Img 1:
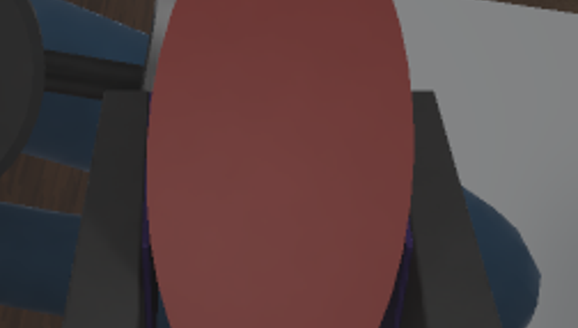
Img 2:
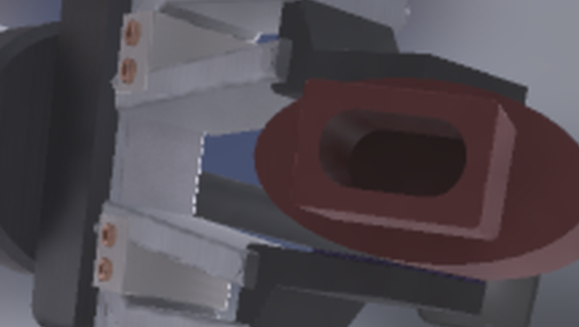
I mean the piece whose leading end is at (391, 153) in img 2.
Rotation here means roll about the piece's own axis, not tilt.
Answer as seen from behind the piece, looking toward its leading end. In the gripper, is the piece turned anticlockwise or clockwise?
Clockwise
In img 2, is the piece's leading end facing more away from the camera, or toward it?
Toward
